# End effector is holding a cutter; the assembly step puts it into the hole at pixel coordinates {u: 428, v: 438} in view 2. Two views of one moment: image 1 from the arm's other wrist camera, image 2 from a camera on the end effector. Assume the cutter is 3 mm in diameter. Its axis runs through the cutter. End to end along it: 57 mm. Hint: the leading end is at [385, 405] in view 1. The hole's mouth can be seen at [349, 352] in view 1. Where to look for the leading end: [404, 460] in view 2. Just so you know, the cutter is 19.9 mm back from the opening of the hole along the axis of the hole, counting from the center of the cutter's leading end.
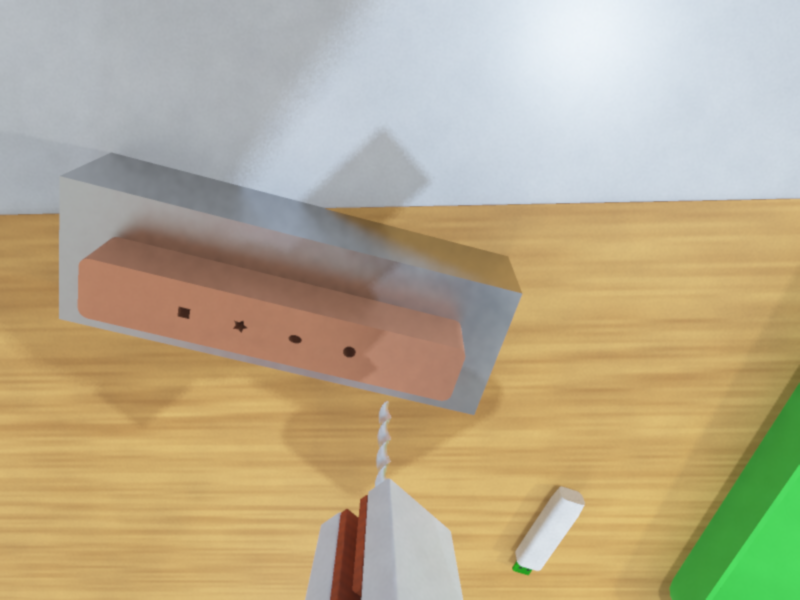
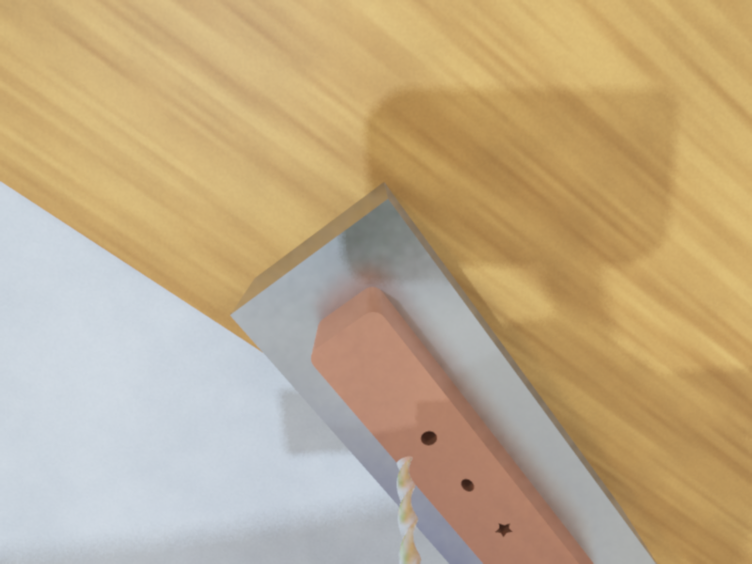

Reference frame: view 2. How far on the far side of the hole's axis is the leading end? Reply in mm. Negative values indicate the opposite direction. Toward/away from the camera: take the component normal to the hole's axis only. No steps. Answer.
-9.6
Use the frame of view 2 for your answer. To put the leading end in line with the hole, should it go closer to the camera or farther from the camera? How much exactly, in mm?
9.6 mm farther
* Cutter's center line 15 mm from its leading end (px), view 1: [383, 446]
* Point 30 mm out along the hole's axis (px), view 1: [335, 422]
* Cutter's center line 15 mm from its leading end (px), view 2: [408, 524]
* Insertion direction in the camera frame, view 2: [-0.02, -0.30, 0.95]
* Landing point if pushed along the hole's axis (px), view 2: [398, 401]
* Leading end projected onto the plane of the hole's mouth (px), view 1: [388, 361]
